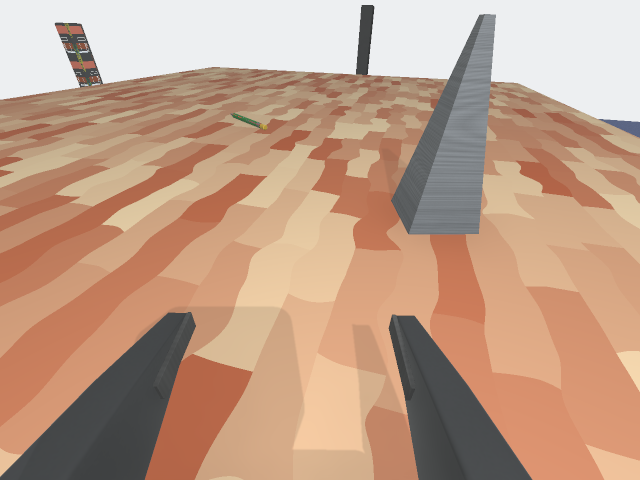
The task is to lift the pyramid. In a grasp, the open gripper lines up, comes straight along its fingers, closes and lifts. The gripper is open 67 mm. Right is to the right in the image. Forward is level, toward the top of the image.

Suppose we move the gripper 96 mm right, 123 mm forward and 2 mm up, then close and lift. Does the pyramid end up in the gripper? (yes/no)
yes

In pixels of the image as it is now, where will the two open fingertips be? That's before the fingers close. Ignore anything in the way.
(397, 175) and (493, 176)

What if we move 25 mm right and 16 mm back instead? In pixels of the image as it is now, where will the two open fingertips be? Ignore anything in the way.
(259, 362) and (483, 364)
